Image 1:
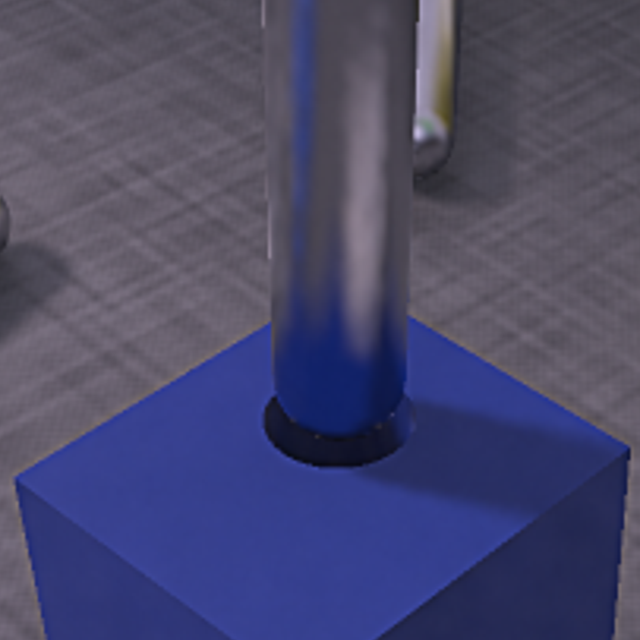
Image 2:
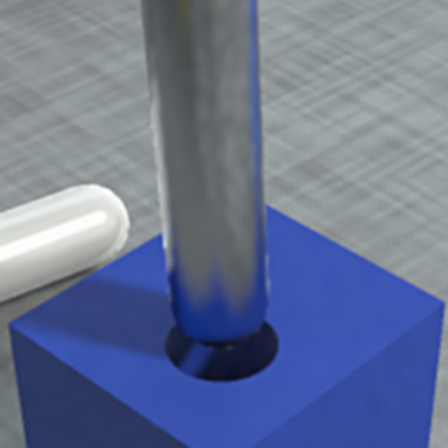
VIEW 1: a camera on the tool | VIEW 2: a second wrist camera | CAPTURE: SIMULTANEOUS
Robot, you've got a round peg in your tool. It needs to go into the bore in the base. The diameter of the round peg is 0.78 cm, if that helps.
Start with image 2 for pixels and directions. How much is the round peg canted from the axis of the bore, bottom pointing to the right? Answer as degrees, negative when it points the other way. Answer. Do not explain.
2.2
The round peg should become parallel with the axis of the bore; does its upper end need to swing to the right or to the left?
Right
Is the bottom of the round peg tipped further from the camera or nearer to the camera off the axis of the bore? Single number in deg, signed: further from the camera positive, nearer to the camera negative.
-0.1
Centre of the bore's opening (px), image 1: [339, 417]
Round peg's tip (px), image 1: [339, 423]
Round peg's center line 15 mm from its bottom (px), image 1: [340, 213]
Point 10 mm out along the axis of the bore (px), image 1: [333, 282]
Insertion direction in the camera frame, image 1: [-0.03, 0.71, 0.70]
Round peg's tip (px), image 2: [222, 336]
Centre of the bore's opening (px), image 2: [222, 344]
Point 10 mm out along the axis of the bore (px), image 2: [220, 242]
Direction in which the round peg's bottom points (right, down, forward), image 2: [0.01, 0.74, 0.67]
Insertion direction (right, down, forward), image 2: [-0.03, 0.74, 0.67]
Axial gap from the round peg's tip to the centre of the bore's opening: 0 mm
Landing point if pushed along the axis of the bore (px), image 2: [222, 338]
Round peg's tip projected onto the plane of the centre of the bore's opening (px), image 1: [339, 425]
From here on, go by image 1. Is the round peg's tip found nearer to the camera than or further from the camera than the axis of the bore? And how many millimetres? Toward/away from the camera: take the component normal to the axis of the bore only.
Nearer, 1 mm
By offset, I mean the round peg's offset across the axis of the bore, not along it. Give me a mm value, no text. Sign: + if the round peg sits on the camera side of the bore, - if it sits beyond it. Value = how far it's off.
1
